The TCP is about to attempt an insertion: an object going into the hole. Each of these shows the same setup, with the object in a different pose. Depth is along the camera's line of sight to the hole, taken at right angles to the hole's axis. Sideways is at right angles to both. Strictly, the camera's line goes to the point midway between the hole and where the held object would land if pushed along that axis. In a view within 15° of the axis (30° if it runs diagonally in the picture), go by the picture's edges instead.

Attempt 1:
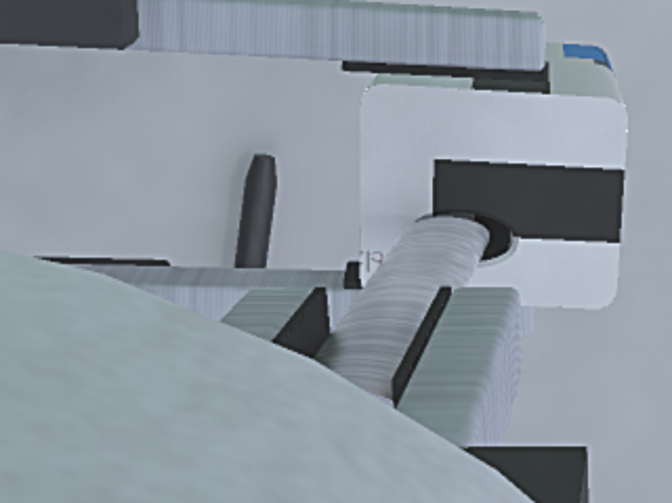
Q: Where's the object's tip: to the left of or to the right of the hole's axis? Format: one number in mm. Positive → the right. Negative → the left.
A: -2.6
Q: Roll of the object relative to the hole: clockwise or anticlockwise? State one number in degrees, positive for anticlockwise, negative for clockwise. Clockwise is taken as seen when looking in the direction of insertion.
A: 5
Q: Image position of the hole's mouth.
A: [463, 239]
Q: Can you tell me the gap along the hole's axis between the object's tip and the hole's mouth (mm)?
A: 0.7 mm

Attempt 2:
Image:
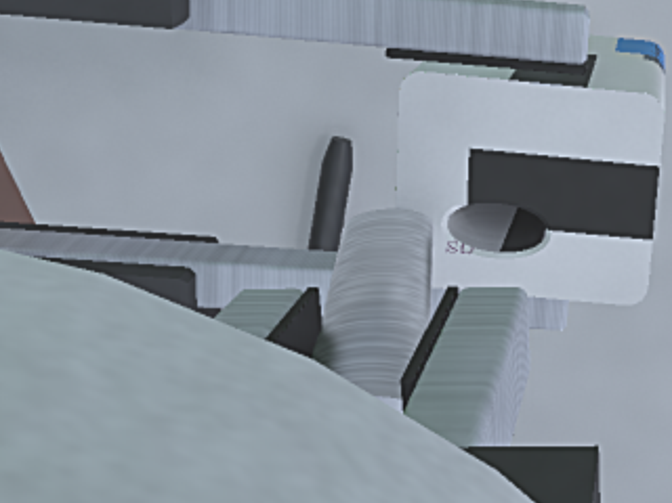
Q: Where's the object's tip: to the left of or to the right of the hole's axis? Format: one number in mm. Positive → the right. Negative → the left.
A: -13.5
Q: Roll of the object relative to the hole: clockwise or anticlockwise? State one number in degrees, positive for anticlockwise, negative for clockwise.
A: 6
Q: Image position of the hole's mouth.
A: [496, 229]
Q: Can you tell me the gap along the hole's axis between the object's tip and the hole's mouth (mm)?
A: 2.2 mm
